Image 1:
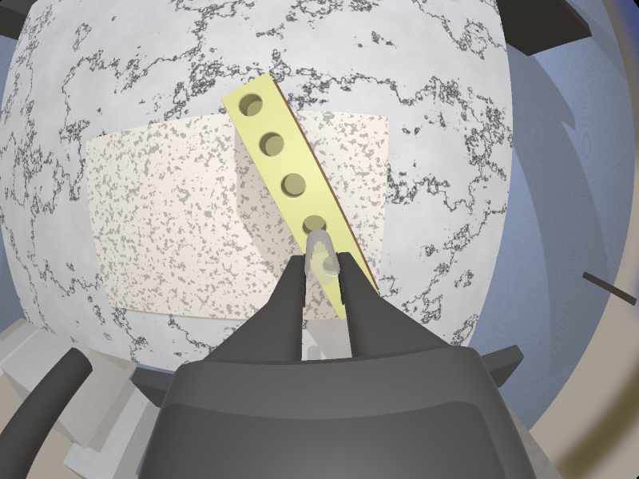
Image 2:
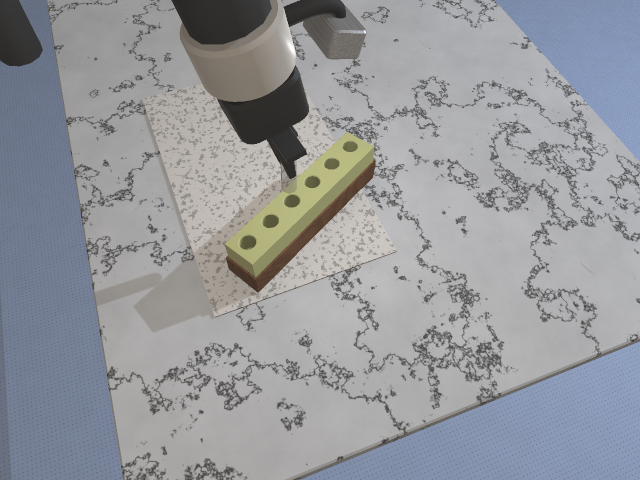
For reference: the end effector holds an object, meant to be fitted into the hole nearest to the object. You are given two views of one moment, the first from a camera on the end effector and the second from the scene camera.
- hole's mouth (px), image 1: (314, 227)
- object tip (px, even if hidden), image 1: (318, 240)
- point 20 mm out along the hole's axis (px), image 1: (314, 235)
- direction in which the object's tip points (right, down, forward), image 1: [-0.02, -0.25, 0.97]
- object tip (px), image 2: (289, 188)
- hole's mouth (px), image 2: (291, 200)
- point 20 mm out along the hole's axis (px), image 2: (290, 188)
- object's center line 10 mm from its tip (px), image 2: (289, 181)
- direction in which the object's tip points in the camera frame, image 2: [-0.03, 0.57, 0.82]
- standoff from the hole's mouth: 24.3 mm
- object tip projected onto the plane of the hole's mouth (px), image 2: (291, 203)
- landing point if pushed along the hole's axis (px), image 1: (318, 230)
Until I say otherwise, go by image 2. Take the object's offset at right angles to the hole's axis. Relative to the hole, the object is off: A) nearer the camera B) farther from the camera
A
